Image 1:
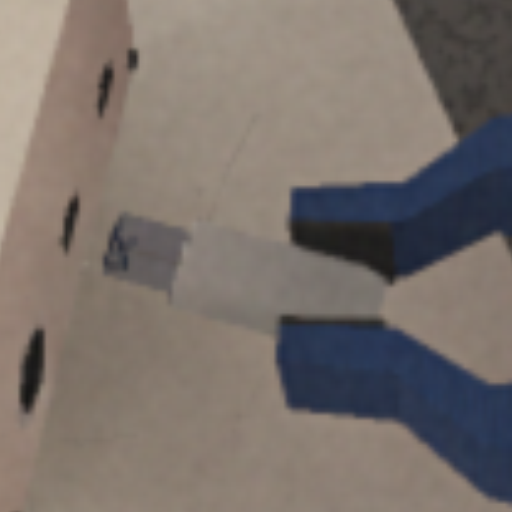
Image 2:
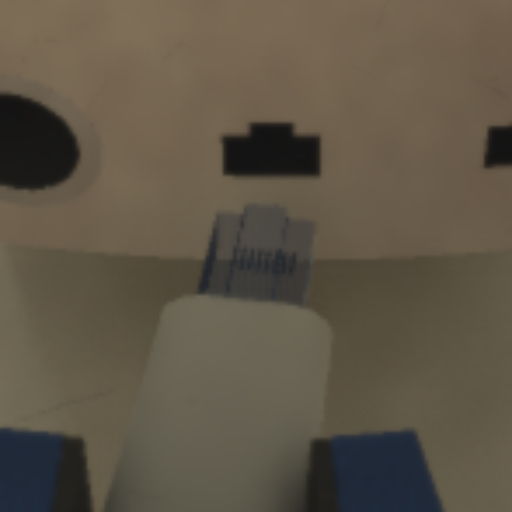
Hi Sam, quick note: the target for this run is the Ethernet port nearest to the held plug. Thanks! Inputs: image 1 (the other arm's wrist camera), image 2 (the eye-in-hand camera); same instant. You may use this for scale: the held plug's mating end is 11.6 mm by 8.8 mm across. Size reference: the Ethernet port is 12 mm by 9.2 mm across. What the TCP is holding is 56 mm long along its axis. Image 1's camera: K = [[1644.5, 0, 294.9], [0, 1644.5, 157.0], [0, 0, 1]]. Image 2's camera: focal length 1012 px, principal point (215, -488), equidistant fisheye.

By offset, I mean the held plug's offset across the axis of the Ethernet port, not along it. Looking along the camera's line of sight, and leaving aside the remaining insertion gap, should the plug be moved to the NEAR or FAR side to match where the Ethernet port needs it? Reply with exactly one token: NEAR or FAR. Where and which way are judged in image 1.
NEAR
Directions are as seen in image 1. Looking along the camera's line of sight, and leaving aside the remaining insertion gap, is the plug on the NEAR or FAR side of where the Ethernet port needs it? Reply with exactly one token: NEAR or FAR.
FAR
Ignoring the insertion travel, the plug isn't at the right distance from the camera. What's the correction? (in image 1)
Bring it closer to the camera.
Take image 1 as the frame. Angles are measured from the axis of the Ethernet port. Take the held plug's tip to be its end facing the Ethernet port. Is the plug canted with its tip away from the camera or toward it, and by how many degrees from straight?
Tip toward the camera, 3°
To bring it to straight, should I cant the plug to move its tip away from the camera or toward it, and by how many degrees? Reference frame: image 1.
Tip away from the camera, 3°
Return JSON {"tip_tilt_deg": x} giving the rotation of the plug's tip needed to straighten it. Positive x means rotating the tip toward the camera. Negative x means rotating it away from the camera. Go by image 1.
{"tip_tilt_deg": -3}
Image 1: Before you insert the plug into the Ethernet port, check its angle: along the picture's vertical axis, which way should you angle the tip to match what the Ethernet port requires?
Down
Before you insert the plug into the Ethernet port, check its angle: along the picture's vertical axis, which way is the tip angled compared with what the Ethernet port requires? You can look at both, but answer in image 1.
Up
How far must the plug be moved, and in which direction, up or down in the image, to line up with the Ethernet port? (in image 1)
2.9 mm up
